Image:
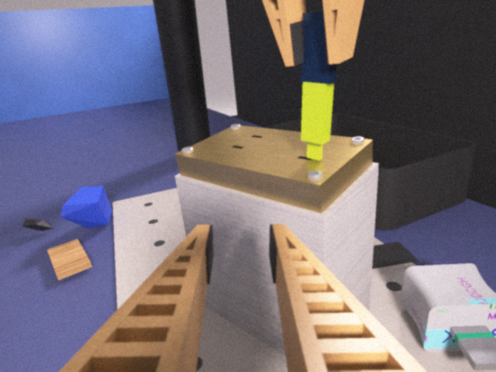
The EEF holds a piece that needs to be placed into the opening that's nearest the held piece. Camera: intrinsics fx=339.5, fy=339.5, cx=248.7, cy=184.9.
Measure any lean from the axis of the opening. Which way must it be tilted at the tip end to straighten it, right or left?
right
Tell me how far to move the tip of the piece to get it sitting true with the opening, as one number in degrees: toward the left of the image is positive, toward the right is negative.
-6°
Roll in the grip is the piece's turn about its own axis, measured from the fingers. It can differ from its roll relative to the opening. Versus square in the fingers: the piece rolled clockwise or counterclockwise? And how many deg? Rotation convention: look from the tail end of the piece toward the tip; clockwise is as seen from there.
Can't tell exactly from this view: somewhere between 16 degrees clockwise and 16 degrees counterclockwise. I'd look again from closer, or from another side.
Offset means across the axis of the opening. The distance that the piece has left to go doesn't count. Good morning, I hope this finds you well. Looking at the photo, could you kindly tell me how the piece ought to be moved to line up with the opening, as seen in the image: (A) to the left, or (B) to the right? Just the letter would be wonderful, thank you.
A
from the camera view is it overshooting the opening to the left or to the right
to the right
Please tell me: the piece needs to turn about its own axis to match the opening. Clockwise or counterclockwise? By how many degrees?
Unclear from this view: somewhere between 15 degrees clockwise and 17 degrees counterclockwise. I'd look again from closer, or from another side.
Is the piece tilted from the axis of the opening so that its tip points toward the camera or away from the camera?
Toward
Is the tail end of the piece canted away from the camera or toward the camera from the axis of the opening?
Away
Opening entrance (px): (304, 158)
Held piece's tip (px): (314, 158)
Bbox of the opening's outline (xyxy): [296, 155, 313, 160]
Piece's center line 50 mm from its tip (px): (320, 46)
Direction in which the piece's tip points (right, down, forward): [0.04, 0.90, 0.44]
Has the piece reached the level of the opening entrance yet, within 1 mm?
Yes
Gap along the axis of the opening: 0.5 mm
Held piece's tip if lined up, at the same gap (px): (304, 157)
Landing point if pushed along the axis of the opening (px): (314, 159)
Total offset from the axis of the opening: 5.1 mm
